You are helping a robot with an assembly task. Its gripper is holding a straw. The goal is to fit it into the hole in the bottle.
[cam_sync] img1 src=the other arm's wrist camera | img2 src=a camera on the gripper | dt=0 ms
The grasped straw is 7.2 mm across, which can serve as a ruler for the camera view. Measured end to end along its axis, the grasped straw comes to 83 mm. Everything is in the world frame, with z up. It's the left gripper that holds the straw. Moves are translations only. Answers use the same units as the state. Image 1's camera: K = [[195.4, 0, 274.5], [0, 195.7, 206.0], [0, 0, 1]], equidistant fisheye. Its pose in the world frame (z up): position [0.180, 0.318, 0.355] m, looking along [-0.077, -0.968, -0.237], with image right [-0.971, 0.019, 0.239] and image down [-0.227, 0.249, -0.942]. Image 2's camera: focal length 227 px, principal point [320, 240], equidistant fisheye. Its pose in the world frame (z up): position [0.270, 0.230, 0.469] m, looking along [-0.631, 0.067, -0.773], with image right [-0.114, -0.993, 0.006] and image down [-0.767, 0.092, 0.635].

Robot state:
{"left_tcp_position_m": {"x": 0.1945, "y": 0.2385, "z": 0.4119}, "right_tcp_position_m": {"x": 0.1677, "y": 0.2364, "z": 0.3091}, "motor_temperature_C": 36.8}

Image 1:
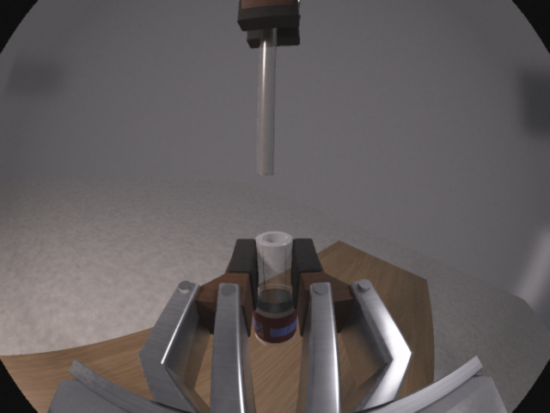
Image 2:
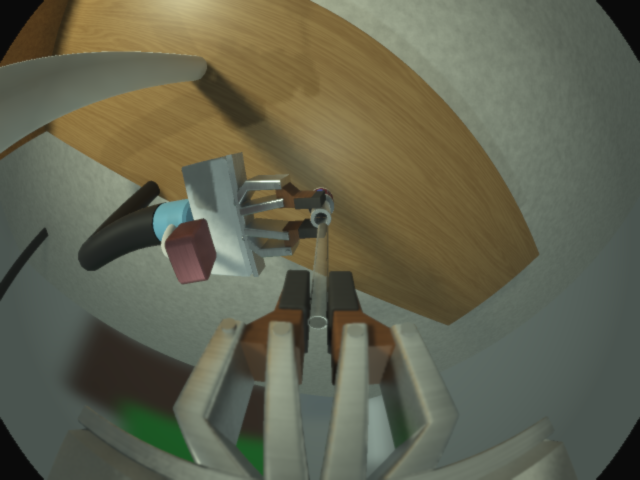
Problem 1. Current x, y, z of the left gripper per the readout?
{"x": 0.1945, "y": 0.2385, "z": 0.4119}
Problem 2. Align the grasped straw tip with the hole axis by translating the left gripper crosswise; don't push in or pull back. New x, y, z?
{"x": 0.1913, "y": 0.2407, "z": 0.4128}
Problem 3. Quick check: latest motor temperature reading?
36.8 C
